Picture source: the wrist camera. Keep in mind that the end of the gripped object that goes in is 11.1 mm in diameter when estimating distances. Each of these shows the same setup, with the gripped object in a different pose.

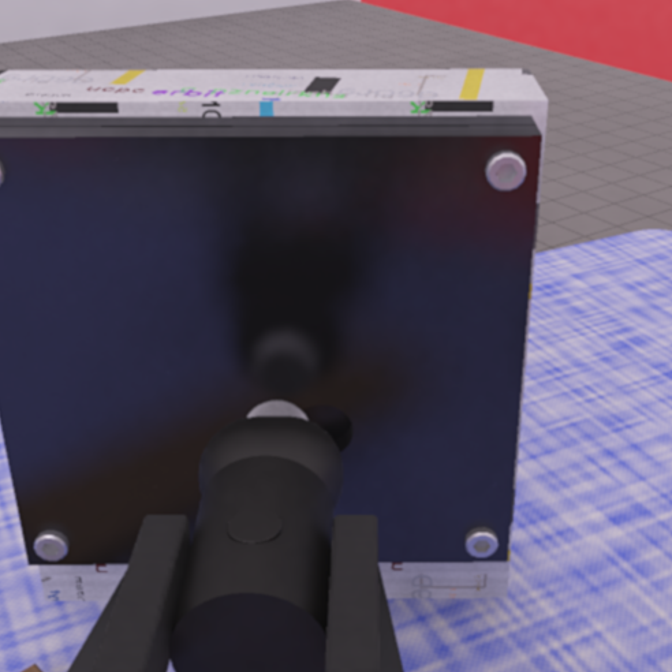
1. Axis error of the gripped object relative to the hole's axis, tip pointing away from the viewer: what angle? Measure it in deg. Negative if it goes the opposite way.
0

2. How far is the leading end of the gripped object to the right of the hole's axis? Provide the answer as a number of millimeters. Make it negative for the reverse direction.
-8
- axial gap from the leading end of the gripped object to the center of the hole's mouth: 8 mm

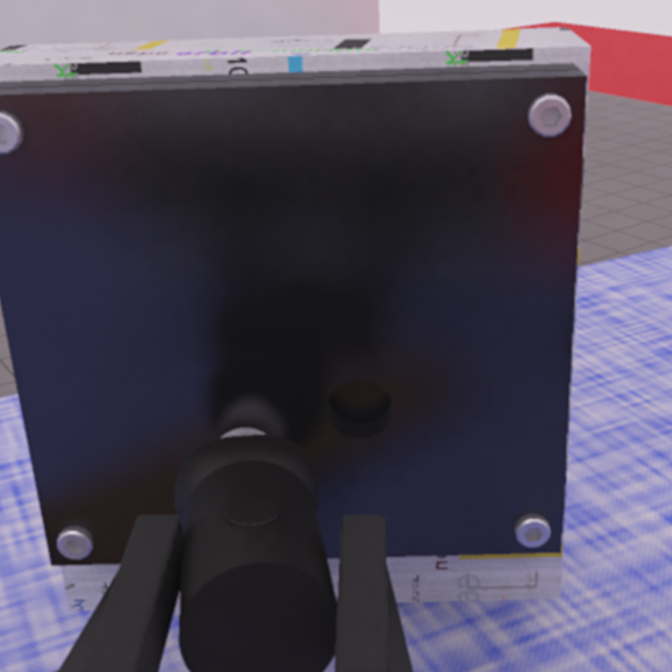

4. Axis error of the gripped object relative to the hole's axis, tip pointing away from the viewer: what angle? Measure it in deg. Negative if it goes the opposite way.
7

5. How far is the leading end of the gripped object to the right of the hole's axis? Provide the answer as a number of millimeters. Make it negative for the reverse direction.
-19
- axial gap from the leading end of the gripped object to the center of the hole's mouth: 2 mm

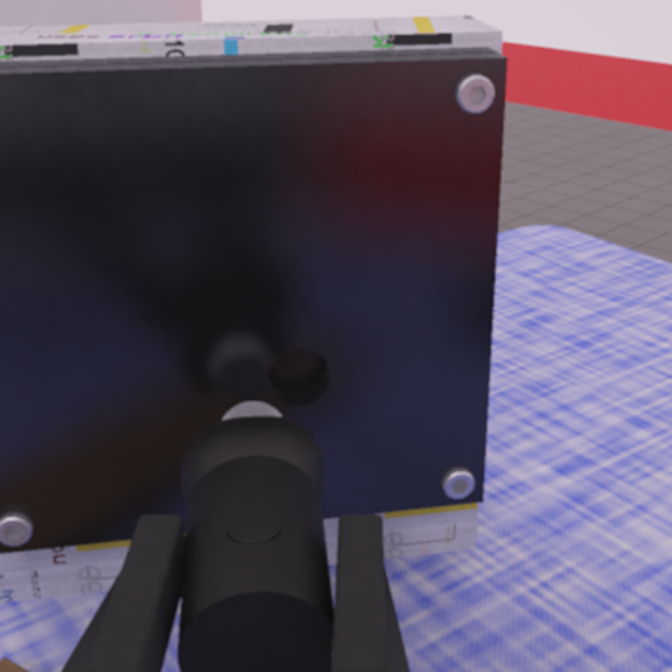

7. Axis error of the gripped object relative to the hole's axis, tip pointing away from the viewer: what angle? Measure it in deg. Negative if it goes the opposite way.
-2

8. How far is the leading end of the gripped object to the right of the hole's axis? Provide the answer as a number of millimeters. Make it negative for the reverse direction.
-10
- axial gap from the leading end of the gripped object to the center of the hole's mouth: 9 mm

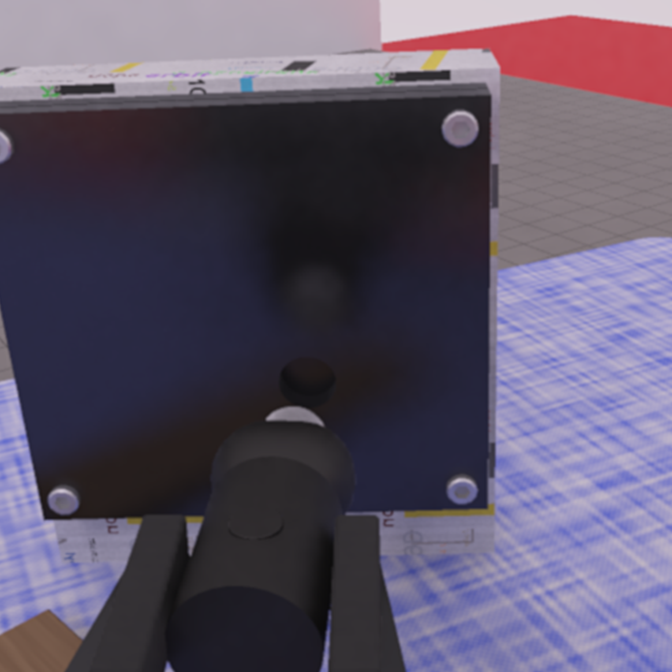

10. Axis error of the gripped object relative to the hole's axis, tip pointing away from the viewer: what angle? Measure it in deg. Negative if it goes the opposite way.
-1

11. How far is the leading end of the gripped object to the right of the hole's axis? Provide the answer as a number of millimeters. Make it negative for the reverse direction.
-1
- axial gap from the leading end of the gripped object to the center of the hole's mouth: 27 mm

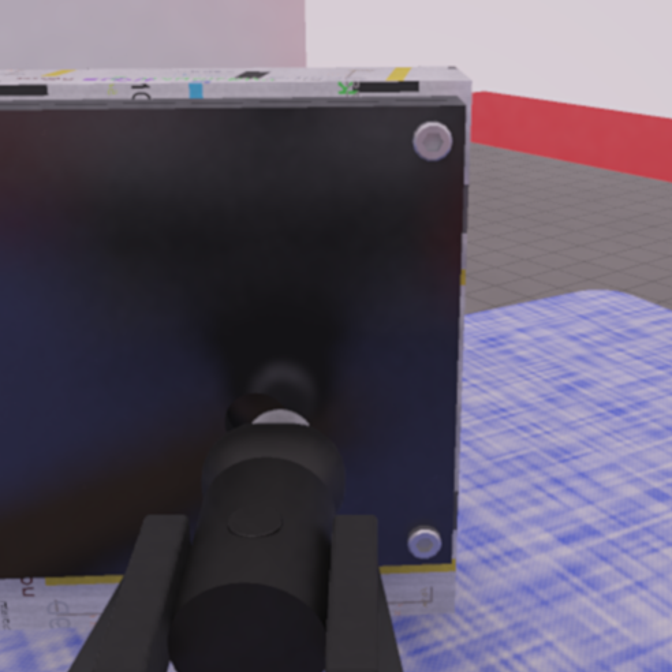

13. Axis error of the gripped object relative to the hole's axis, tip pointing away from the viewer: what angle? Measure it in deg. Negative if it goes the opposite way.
-4

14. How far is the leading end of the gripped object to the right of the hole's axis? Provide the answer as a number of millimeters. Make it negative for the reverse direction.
4
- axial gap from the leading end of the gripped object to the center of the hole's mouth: 6 mm

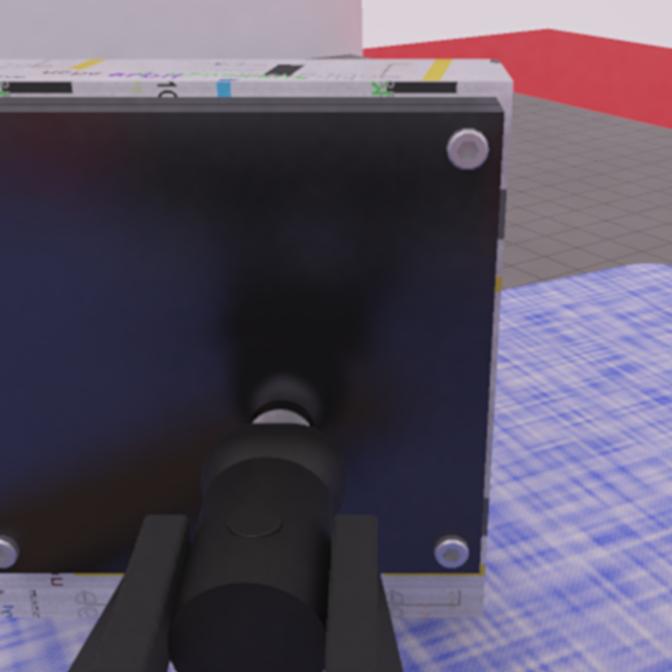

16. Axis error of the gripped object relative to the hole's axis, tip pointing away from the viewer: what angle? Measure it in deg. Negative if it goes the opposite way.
0

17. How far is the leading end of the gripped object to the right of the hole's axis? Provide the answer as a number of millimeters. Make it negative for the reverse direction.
0
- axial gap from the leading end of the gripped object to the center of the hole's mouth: 2 mm

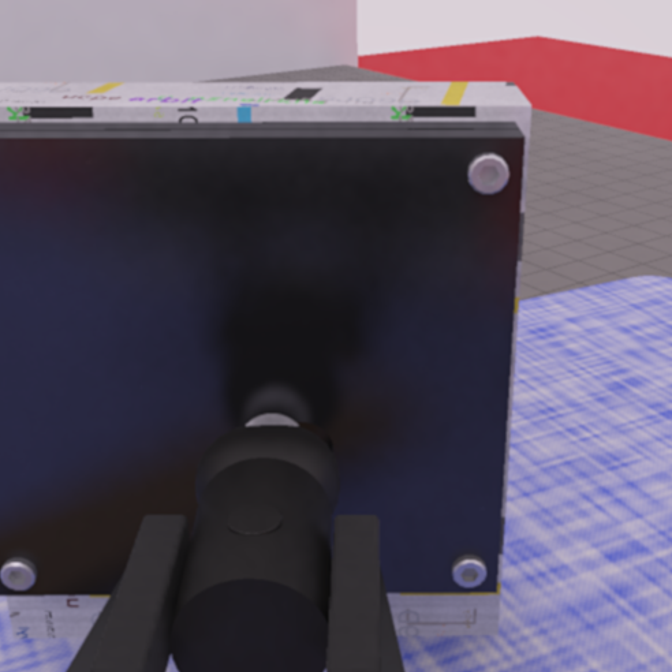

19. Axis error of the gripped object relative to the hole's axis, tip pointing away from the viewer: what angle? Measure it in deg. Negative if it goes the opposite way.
1

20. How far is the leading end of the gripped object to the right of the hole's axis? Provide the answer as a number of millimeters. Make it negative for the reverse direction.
-5
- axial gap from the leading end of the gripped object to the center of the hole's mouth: 1 mm

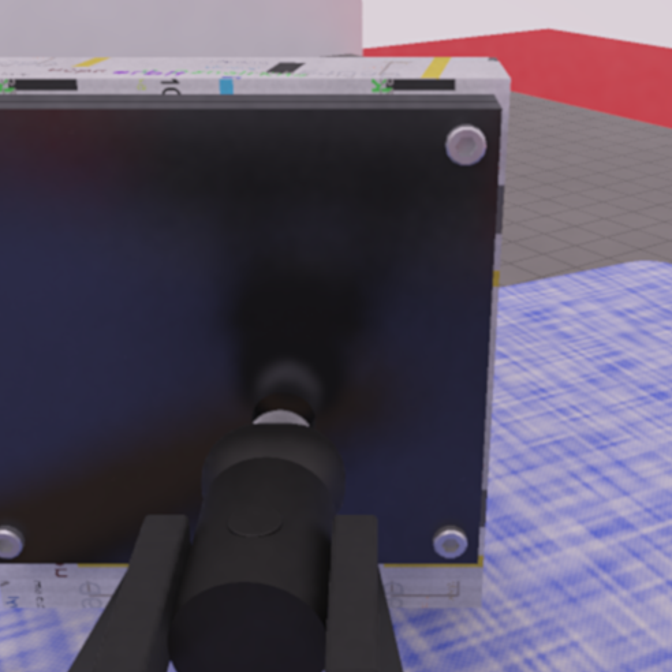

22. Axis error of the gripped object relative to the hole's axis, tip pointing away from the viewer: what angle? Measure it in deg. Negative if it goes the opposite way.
0

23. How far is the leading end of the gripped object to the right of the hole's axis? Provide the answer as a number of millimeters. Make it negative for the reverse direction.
0
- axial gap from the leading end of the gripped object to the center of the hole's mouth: 5 mm
